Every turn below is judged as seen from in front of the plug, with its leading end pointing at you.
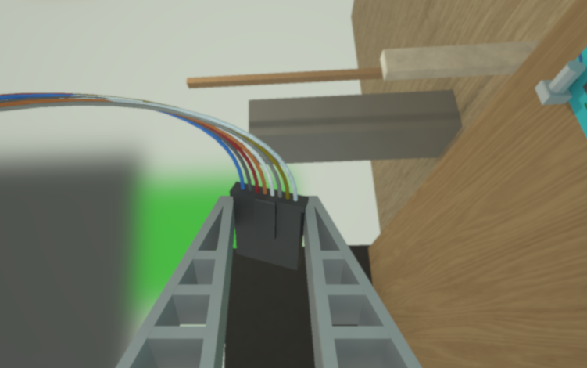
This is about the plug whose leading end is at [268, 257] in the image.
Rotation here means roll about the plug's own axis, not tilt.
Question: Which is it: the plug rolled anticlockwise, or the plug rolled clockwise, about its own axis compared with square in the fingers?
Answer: anticlockwise

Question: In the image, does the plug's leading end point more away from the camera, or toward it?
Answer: away
